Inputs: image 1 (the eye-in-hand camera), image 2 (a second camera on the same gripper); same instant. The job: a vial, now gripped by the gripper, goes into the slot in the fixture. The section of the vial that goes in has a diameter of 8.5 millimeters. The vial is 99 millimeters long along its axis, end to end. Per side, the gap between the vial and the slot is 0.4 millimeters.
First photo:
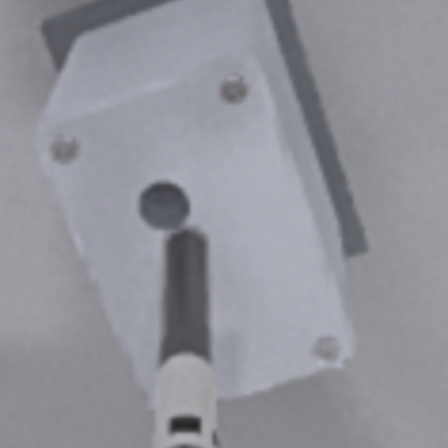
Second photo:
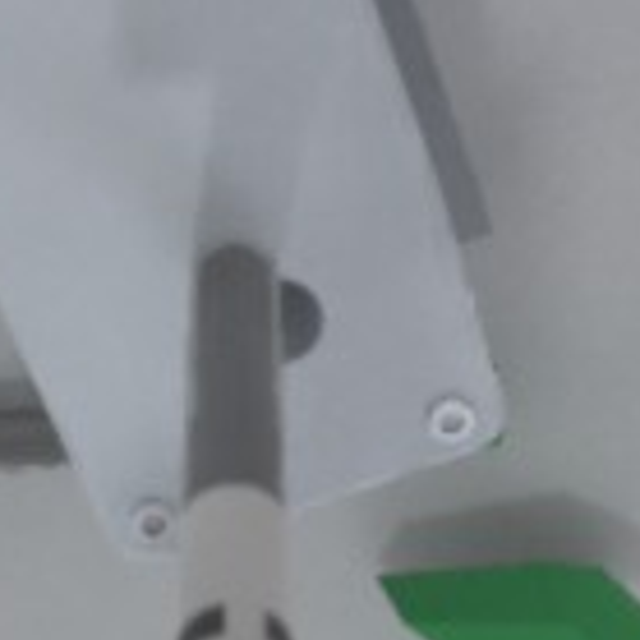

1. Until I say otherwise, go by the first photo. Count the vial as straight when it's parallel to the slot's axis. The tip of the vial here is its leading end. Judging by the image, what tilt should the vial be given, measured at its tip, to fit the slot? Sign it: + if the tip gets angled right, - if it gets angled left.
3°
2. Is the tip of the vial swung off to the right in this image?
No.
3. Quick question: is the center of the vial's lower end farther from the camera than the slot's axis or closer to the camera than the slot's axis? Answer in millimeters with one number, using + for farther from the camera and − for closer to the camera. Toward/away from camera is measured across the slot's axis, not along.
5.8
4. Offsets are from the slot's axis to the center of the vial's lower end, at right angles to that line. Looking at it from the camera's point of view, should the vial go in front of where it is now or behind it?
front
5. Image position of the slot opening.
(163, 206)
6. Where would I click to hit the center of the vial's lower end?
(186, 245)
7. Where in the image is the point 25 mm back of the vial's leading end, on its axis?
(186, 307)
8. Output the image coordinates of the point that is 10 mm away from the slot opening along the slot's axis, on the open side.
(160, 228)
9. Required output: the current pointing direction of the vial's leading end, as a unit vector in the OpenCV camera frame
[0.00, -0.49, 0.87]
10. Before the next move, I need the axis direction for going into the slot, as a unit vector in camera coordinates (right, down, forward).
[0.05, -0.49, 0.87]
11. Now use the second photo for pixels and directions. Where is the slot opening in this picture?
(275, 322)
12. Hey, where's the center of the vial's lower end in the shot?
(234, 272)
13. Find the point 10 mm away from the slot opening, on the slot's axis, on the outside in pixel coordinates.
(282, 368)
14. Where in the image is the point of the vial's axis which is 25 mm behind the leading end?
(234, 392)
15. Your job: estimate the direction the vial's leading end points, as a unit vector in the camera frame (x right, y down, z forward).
[0.00, -0.49, 0.87]
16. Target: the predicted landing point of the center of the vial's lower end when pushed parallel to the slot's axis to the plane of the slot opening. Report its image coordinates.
(233, 262)
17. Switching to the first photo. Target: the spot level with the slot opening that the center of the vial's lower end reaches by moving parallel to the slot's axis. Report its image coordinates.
(186, 240)
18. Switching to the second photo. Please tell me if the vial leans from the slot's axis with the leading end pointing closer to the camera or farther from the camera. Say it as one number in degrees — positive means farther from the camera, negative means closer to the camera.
0
